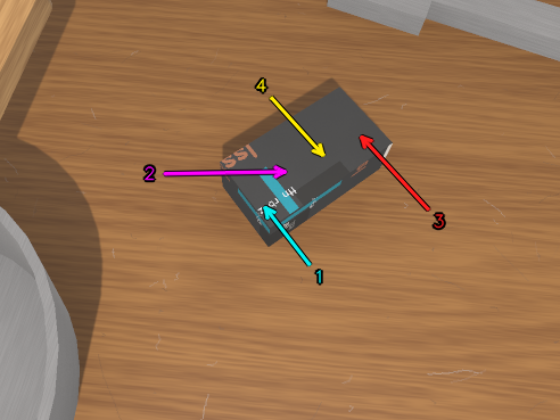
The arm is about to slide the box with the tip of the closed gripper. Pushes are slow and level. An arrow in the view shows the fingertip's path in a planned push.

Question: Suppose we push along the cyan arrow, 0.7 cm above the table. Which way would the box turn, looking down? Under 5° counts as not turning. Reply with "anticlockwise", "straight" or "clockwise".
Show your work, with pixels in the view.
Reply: The push goes from [309, 264] to [265, 207].
In the view, it goes mostly up.
The center of mass is at [304, 165]. Projected to the push's height, it's at [303, 171].
The push's line passes left of the center of mass.
Pushing up, left of the center of mass, turns it clockwise.
Answer: clockwise
